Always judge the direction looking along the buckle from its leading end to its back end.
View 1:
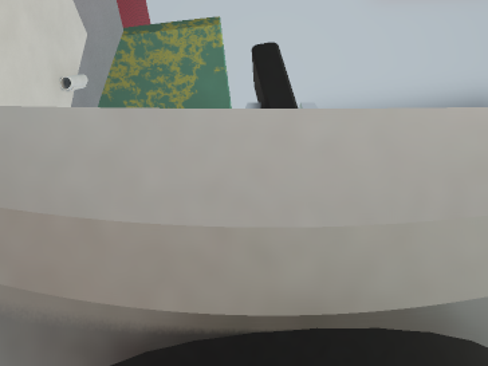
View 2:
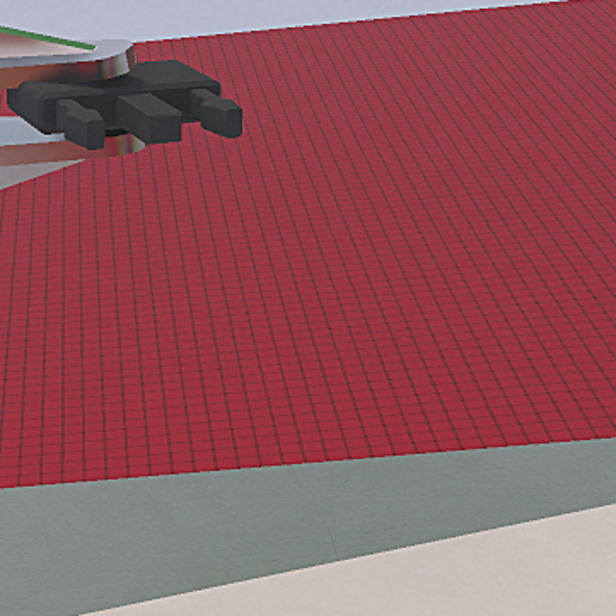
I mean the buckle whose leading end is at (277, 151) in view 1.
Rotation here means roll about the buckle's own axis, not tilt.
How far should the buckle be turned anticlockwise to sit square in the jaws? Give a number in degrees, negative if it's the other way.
13.4

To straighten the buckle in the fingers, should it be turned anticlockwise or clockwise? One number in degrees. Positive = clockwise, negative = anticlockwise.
-13.4
